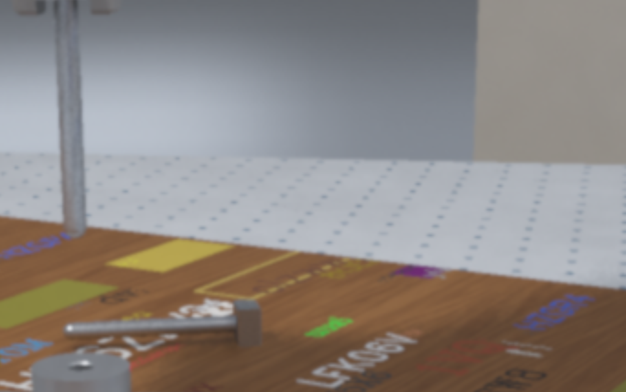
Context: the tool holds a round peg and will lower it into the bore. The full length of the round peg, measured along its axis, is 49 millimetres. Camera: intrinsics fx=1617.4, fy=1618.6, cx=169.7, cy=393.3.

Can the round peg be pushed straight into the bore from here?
Yes. It's lined up and straight, so slide it straight in.

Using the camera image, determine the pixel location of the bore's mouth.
[80, 366]

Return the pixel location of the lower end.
[75, 238]

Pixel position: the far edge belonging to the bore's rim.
[80, 362]

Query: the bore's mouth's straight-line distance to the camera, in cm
30.5 cm

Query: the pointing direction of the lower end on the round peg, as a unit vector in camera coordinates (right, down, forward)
[0.02, 0.95, 0.30]

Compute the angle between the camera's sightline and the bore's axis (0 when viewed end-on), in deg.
73°

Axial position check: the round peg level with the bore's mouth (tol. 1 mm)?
no

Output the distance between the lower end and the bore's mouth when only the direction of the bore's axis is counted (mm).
24.5 mm

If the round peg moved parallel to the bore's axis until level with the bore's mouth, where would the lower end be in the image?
[80, 365]
